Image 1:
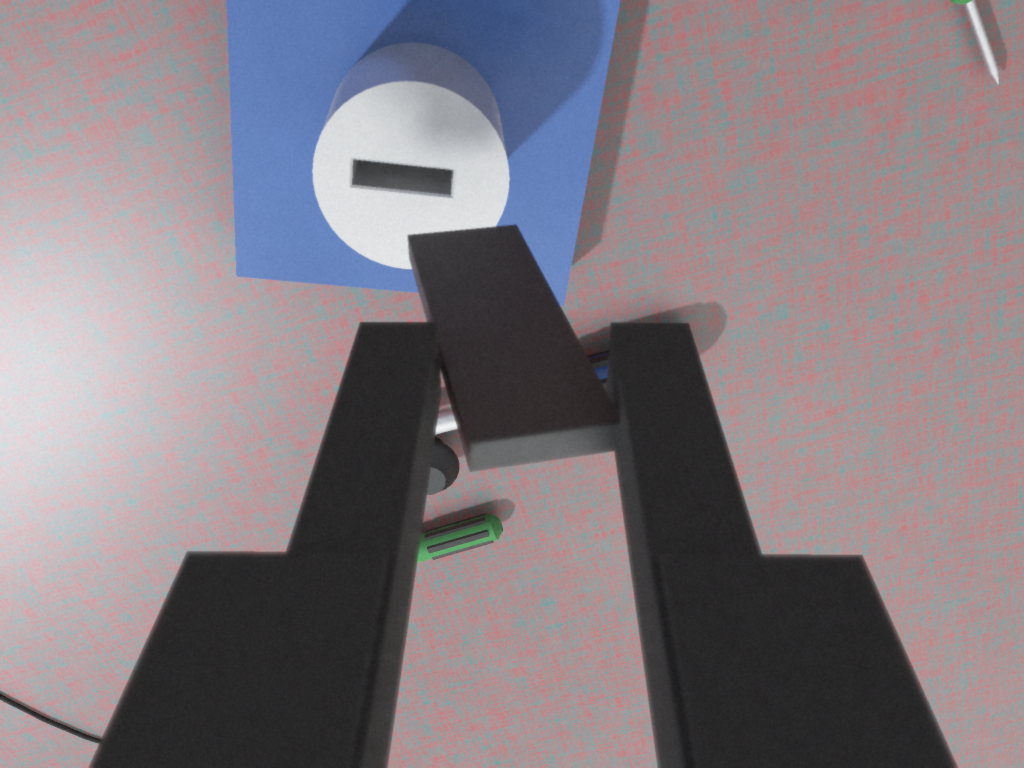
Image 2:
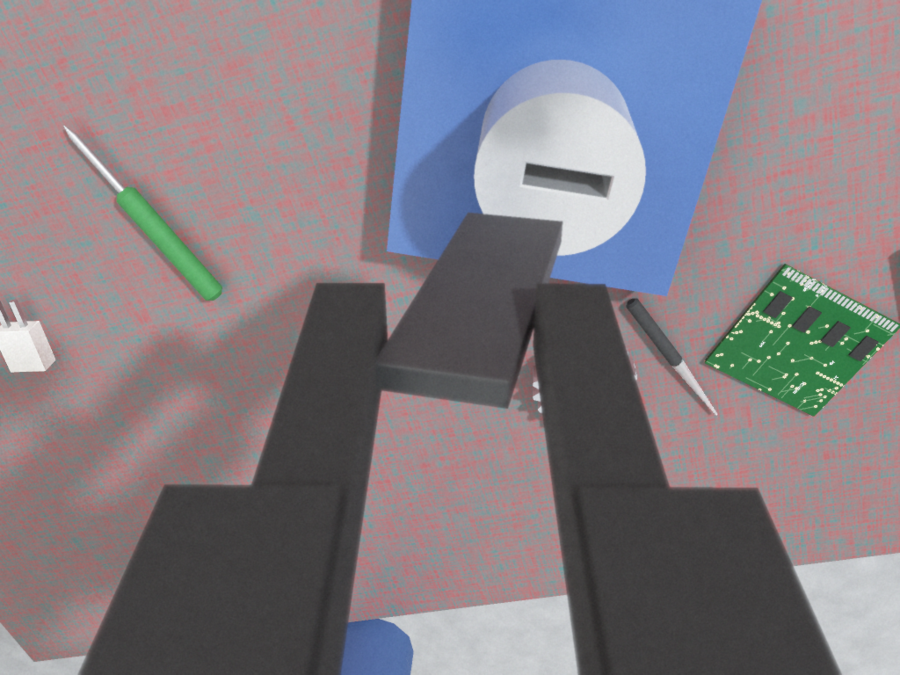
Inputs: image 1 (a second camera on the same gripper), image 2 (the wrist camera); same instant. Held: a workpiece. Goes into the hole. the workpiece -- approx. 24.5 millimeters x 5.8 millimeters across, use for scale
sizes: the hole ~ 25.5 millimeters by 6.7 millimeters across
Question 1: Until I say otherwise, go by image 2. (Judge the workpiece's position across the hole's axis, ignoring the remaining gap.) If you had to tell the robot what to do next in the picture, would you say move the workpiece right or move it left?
I'd say move it right.

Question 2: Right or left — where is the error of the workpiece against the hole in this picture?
Left

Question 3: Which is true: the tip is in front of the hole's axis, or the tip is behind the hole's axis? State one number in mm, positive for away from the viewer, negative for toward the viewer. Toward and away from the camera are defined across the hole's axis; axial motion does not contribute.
-2

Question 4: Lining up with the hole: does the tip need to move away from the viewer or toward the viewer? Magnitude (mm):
away, 2 mm

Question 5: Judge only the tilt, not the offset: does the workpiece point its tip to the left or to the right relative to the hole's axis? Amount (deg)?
right, 9°

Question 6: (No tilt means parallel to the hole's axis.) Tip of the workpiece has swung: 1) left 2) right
2

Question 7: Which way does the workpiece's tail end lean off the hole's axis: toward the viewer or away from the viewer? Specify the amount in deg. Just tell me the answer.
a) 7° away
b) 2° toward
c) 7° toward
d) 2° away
b

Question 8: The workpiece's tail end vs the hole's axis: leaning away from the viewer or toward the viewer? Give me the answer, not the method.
toward

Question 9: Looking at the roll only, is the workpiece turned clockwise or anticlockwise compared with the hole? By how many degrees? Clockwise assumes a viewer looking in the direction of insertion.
anticlockwise, 8°

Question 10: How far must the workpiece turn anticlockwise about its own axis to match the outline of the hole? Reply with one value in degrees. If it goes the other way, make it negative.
-8

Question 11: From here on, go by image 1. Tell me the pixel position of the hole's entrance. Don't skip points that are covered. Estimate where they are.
(402, 178)

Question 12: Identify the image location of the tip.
(462, 241)

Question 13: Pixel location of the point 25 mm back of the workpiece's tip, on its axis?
(484, 294)

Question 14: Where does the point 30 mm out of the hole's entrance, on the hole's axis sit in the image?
(397, 225)

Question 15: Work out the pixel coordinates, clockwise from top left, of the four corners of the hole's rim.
(352, 160), (453, 170), (451, 195), (351, 185)

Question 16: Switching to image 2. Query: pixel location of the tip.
(514, 227)

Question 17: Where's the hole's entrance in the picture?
(566, 181)

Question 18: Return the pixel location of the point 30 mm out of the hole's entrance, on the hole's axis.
(570, 222)

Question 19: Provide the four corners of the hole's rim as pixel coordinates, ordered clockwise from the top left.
(526, 163), (612, 177), (606, 198), (521, 185)

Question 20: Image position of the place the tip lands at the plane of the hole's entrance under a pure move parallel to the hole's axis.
(516, 176)

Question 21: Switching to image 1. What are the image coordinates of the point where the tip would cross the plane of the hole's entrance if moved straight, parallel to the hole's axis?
(460, 181)

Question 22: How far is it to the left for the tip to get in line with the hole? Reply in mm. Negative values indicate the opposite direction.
15

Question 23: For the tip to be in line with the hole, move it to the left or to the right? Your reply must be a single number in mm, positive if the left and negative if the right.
15
